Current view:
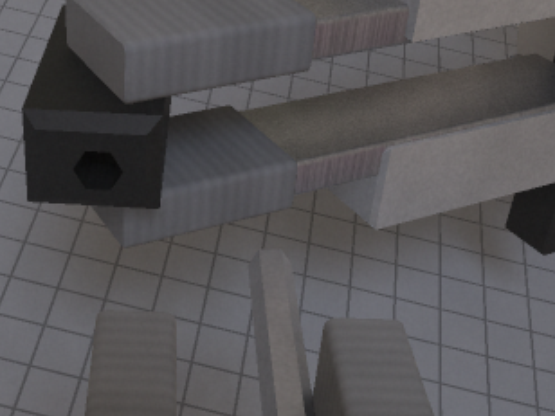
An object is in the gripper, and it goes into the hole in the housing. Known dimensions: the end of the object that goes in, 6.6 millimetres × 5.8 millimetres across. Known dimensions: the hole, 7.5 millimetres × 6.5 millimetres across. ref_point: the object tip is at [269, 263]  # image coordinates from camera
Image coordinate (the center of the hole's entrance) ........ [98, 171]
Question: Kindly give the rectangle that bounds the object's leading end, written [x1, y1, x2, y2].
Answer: [249, 247, 289, 278]
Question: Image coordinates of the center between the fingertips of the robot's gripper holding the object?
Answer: [242, 389]
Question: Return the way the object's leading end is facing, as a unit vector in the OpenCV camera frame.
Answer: [0.02, -0.59, 0.81]
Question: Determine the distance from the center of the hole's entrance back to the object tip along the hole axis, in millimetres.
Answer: 2.2
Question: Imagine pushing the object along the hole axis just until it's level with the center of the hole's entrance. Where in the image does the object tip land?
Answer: [268, 254]
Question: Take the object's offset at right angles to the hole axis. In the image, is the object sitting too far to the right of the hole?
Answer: Yes
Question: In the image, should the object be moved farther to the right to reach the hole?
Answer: No
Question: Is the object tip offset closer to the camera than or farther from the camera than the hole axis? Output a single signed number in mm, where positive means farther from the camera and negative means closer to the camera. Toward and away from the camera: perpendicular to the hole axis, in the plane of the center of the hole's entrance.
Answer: 13.1
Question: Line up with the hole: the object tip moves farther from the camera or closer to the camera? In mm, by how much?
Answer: 13.1 mm closer
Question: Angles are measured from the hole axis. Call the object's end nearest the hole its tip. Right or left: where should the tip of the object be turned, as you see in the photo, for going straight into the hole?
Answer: right
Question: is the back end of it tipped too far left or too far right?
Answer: right
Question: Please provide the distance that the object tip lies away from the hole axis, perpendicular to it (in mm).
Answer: 29.7
